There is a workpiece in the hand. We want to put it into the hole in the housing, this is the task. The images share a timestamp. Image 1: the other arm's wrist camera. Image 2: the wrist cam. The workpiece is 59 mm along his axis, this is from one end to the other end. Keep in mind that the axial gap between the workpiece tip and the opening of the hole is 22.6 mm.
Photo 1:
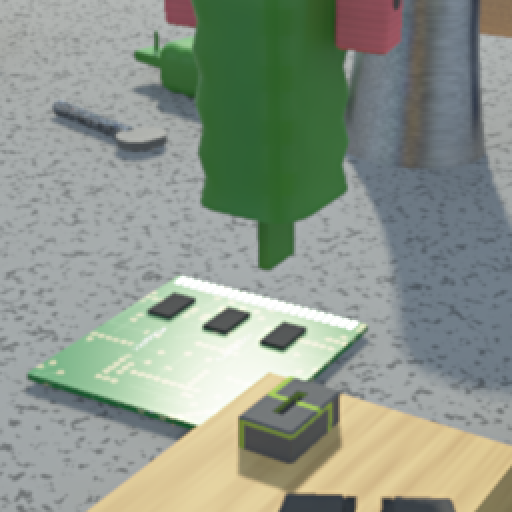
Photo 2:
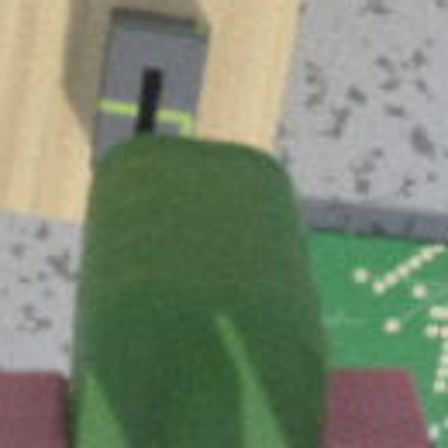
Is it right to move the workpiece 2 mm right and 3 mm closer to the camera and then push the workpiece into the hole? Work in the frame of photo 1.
Yes. It's already straight, so go ahead.
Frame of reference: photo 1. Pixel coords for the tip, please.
(276, 261)
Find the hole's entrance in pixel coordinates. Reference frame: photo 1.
(290, 402)
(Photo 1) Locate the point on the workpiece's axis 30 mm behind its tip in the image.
(272, 58)
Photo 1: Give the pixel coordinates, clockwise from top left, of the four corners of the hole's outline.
(271, 411), (297, 390), (308, 393), (283, 415)
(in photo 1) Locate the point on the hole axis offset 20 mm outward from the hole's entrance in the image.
(292, 286)
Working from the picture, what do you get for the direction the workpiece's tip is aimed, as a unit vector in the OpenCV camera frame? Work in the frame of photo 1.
[-0.04, 0.85, 0.52]
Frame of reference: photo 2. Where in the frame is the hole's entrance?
(148, 107)
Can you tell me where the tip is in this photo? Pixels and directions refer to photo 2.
(181, 210)
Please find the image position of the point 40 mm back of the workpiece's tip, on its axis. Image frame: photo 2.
(195, 423)
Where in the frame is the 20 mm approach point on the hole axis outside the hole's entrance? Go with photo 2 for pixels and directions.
(144, 180)
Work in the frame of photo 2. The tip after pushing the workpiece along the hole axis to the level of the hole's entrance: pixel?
(182, 125)
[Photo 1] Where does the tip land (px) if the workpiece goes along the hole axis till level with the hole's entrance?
(275, 393)
